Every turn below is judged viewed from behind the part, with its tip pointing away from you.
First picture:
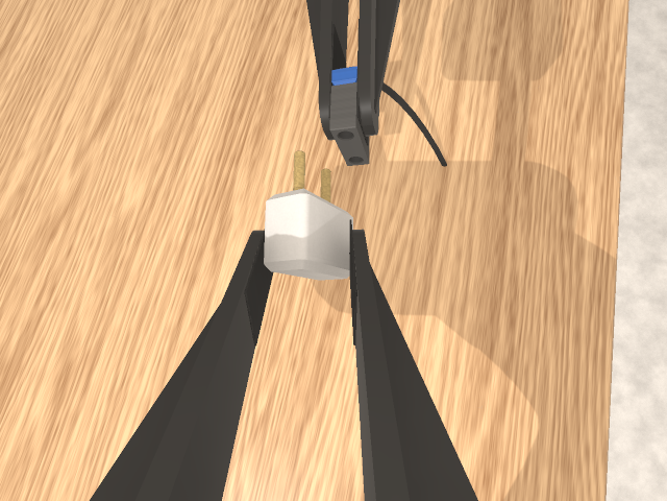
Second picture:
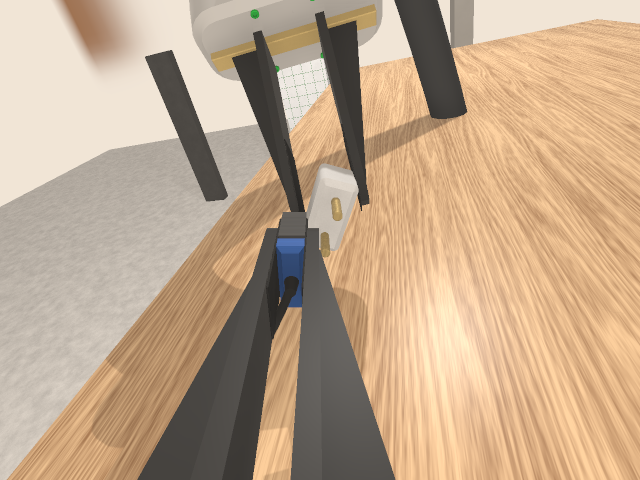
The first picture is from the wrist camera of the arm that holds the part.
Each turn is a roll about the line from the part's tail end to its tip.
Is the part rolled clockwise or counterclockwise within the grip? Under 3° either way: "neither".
Counterclockwise
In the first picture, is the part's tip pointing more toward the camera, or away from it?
Away
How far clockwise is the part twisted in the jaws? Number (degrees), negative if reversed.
-30
